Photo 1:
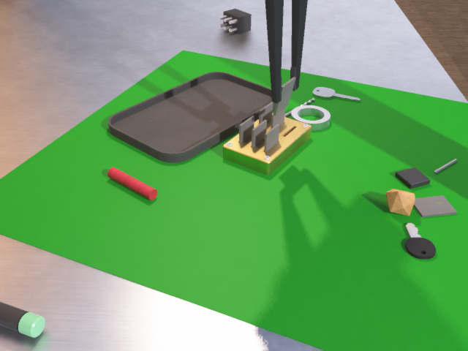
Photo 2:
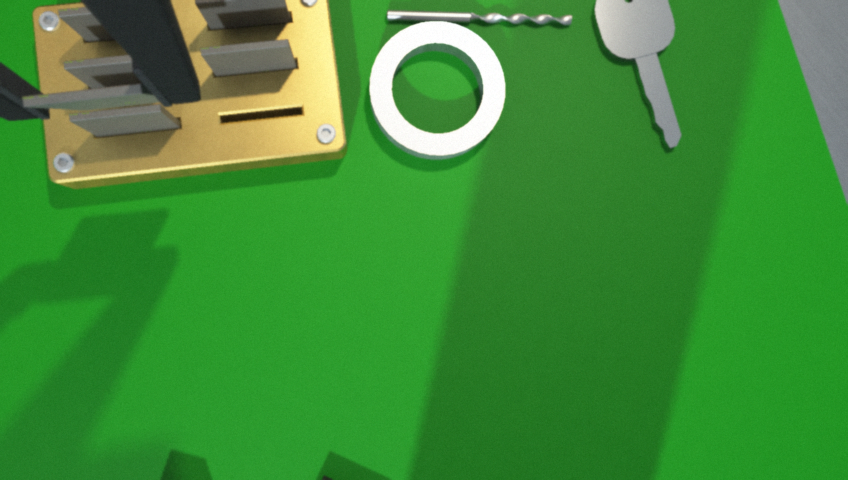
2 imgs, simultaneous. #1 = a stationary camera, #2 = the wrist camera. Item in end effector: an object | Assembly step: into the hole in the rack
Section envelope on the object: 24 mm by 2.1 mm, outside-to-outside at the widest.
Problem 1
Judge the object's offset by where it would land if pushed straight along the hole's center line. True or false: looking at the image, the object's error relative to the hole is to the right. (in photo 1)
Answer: False
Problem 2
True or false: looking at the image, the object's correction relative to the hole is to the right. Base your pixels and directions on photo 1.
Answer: True
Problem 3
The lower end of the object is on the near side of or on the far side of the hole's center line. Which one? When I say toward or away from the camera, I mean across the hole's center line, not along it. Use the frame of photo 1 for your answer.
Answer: Near side
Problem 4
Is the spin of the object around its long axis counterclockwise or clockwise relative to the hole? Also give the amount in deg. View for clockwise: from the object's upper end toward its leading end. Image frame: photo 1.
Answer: 0 degrees
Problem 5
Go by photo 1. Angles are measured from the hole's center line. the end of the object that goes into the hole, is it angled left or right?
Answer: left
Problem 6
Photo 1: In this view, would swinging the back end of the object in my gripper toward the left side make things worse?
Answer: No
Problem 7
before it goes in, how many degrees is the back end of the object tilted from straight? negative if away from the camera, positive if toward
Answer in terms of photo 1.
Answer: +8°
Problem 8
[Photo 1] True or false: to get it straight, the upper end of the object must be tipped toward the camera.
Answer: False
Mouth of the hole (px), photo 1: [289, 131]
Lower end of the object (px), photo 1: [280, 110]
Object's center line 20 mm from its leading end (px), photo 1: [285, 92]
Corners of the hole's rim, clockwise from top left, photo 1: [282, 135], [294, 125], [296, 126], [284, 136]
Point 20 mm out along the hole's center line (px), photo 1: [291, 113]
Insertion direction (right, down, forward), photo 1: [-0.01, 0.82, 0.57]
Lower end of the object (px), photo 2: [133, 100]
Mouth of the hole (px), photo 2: [261, 114]
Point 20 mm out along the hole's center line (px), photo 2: [250, 97]
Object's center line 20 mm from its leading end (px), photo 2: [103, 97]
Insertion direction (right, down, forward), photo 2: [-0.08, 0.07, 0.99]
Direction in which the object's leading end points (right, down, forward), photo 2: [-0.07, -0.15, 0.99]
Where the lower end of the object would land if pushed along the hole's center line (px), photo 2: [172, 131]
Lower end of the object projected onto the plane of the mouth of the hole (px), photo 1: [278, 142]
